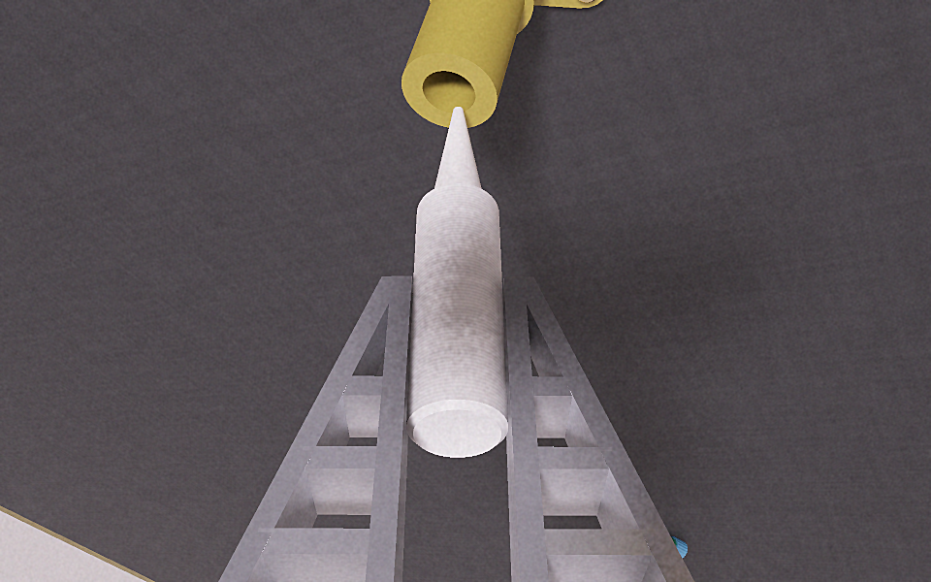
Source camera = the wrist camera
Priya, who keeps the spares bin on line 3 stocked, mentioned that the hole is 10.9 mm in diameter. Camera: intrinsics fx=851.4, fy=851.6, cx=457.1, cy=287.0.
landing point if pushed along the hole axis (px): (460,105)
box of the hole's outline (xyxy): [422, 70, 475, 112]
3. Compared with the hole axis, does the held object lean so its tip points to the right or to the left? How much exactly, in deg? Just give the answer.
10° left
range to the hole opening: 17.4 cm
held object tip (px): (458,110)
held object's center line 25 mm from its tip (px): (458,194)
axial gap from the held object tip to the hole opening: 1.7 mm
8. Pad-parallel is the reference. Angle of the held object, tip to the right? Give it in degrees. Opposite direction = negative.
0
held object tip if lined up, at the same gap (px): (446,98)
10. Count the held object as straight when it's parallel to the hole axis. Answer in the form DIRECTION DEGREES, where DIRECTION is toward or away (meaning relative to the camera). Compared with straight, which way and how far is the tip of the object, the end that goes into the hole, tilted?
away 10
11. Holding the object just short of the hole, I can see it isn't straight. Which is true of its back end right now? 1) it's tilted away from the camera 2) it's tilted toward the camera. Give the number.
2
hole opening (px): (448,92)
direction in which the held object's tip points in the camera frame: [0.00, -0.75, 0.67]
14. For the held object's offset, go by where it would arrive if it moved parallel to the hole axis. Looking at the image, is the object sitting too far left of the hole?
No
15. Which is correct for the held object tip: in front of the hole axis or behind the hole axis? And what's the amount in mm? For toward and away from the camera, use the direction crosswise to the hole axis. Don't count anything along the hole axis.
2.3 mm behind
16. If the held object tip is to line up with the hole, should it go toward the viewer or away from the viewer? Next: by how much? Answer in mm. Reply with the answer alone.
2.3 mm toward
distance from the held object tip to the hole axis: 3.7 mm
